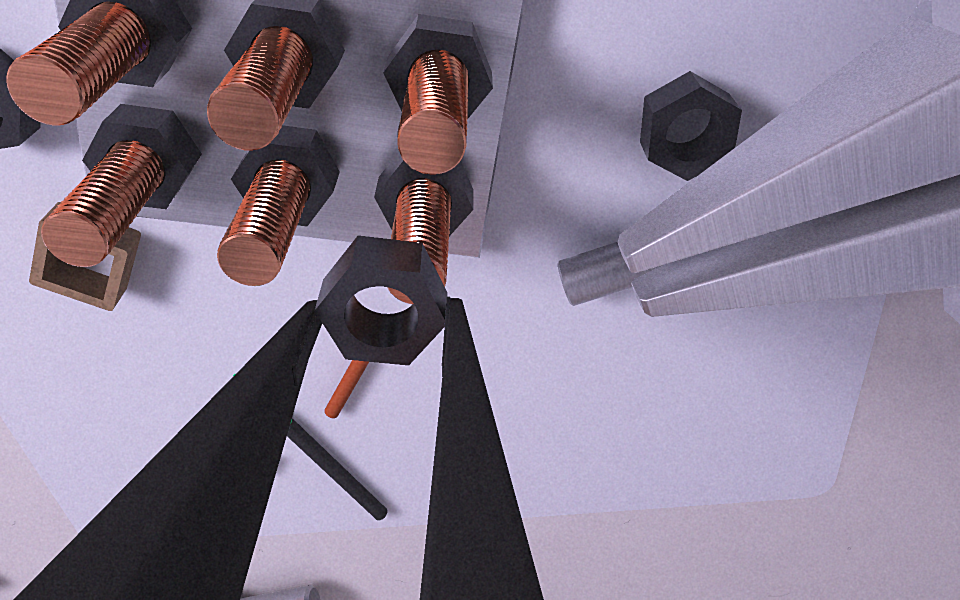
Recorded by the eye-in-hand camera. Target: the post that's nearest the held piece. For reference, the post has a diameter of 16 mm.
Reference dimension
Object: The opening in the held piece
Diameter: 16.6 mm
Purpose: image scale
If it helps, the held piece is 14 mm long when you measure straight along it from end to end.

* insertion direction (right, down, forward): [-0.01, -0.59, 0.81]
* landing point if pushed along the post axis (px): (389, 264)
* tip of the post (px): (415, 281)
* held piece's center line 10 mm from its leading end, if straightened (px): (381, 310)

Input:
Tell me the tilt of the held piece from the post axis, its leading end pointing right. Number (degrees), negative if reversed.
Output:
-0.7
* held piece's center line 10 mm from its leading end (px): (382, 308)

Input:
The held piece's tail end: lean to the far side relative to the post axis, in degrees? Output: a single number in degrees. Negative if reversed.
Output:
-2.6

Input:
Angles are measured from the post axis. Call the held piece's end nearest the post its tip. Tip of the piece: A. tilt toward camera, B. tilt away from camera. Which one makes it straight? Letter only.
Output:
A
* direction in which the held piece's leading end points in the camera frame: [-0.03, -0.55, 0.83]

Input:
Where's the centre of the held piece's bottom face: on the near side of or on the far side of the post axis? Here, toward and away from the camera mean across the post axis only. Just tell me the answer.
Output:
near side

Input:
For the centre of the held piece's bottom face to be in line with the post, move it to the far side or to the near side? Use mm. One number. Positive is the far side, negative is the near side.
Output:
3.9

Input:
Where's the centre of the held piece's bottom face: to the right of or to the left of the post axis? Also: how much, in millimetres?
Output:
left, 7.0 mm
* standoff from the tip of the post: 8.9 mm

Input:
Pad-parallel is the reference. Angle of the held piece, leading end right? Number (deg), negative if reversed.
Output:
-1.2
